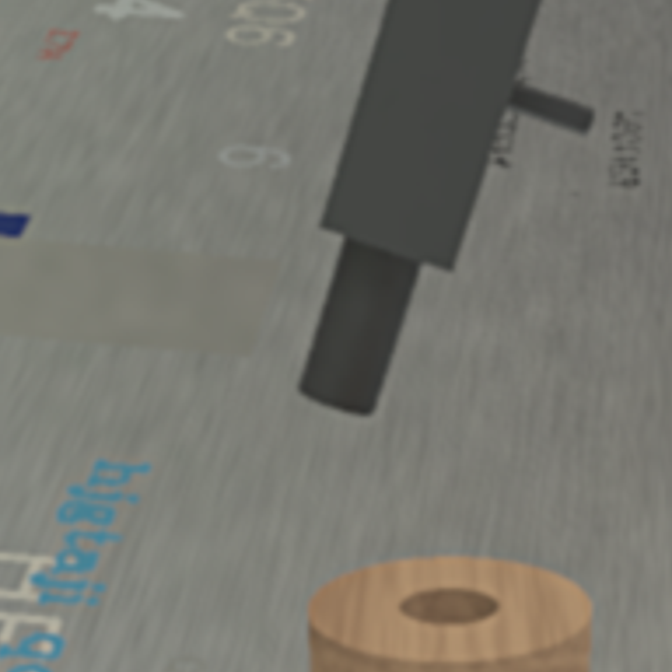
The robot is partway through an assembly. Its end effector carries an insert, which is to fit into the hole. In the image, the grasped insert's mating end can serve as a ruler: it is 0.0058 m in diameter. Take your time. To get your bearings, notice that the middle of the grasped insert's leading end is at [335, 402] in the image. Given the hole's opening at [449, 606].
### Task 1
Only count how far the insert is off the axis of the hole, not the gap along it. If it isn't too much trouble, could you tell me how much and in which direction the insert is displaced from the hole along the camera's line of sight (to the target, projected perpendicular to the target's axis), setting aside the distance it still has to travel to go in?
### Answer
17 mm away from the camera
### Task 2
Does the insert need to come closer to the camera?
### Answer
Yes.
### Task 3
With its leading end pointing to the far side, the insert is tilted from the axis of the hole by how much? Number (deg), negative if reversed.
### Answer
-5.9
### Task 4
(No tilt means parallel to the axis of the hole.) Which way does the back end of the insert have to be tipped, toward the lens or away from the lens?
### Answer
Toward the lens
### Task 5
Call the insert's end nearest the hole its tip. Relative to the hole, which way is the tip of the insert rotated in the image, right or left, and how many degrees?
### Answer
Left, 18.9 degrees
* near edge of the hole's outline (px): [451, 625]
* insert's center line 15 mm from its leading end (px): [401, 193]
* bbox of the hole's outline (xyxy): [399, 588, 499, 624]
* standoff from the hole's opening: 9 mm
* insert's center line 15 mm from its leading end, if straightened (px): [329, 185]
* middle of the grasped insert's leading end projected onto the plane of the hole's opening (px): [339, 523]
